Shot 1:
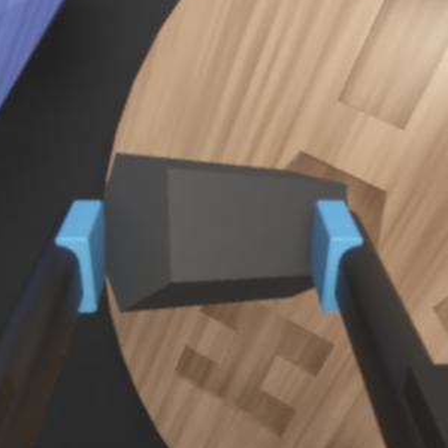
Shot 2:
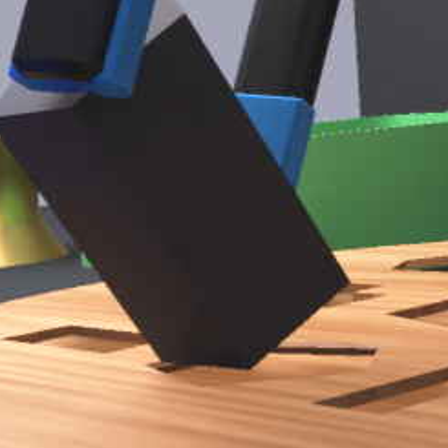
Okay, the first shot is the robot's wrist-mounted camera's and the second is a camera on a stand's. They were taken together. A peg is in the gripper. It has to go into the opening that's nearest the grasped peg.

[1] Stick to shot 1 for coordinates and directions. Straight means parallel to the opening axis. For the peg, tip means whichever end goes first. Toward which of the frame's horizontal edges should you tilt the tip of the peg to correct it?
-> Toward the top edge

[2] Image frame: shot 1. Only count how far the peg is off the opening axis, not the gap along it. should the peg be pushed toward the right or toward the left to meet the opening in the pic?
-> toward the right

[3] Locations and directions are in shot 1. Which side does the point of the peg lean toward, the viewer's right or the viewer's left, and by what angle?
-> The viewer's right, 32°

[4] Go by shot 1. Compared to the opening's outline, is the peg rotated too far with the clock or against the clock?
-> against

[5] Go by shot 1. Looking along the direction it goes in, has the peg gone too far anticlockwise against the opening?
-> Yes

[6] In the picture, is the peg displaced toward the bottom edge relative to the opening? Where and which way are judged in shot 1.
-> No

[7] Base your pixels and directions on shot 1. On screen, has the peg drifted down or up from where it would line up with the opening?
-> Up
